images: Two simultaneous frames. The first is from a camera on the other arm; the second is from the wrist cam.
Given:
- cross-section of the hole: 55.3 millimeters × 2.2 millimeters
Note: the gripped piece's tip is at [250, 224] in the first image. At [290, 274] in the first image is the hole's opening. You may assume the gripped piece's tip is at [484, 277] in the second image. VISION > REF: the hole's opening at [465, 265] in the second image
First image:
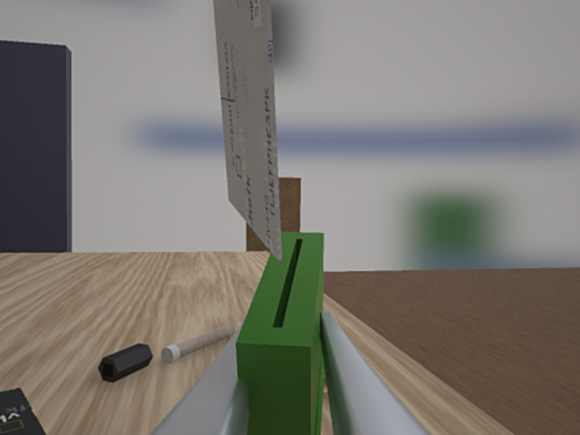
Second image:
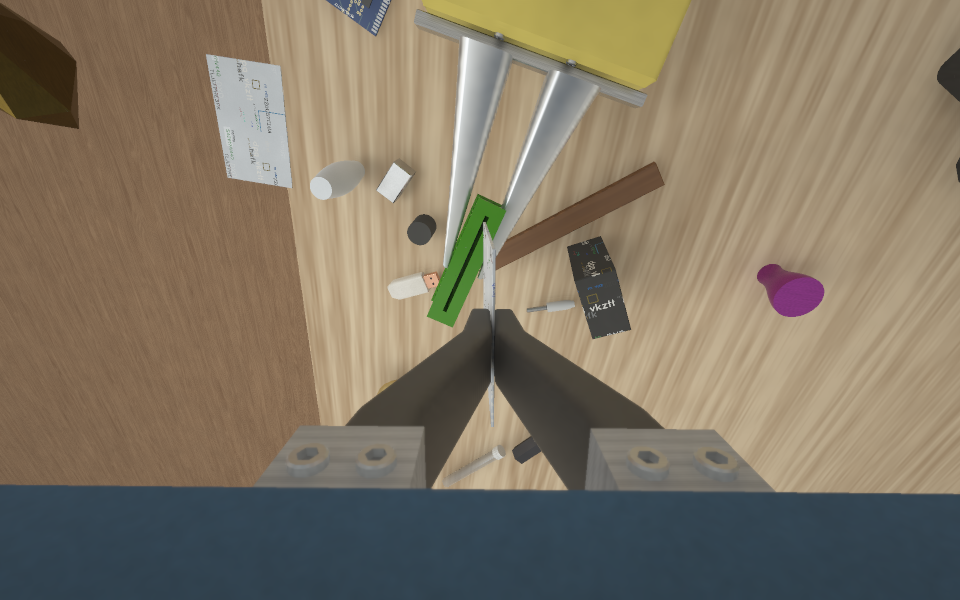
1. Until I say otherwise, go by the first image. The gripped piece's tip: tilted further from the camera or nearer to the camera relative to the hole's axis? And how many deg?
1° nearer

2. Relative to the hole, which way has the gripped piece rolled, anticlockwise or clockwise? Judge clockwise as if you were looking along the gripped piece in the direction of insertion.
Anticlockwise

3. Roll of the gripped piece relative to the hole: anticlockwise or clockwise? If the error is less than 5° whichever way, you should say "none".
Anticlockwise

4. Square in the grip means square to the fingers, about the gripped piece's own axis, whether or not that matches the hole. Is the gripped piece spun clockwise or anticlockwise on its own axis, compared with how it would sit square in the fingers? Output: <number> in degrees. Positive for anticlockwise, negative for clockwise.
1

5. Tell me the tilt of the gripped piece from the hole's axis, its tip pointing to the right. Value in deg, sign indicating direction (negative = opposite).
1

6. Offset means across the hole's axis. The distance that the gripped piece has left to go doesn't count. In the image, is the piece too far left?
Yes

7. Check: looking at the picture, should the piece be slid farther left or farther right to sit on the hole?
Farther right
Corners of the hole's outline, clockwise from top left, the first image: [296, 239], [302, 239], [282, 327], [272, 326]
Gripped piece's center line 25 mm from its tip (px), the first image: [243, 129]
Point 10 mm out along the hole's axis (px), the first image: [290, 239]
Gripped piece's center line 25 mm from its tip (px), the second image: [486, 290]
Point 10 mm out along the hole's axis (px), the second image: [464, 269]
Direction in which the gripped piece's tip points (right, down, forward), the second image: [-0.02, -0.27, 0.96]
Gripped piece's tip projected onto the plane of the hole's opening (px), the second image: [484, 272]
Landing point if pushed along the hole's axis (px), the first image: [252, 274]

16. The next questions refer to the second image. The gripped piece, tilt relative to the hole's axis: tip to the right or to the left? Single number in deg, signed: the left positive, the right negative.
1
